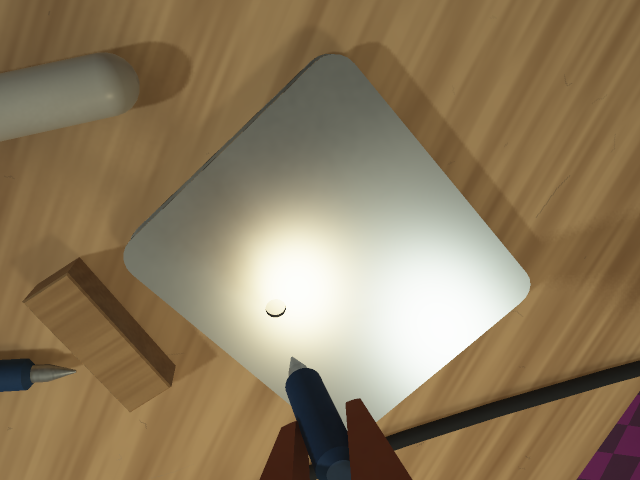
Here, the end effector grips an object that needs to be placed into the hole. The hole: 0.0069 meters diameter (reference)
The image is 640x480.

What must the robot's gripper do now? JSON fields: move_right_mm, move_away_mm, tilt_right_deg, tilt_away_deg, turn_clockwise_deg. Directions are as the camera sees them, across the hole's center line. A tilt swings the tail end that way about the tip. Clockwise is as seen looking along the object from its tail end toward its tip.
{"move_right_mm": -2.8, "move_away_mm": -9.0, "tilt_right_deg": -7, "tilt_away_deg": 2, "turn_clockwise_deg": 0}
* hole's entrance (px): (275, 308)
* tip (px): (292, 357)
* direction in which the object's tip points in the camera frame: [-0.25, -0.27, 0.93]
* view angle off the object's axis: 31°
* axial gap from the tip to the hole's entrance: 1.73 cm
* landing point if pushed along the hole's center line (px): (287, 330)
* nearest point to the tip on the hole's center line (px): (279, 334)
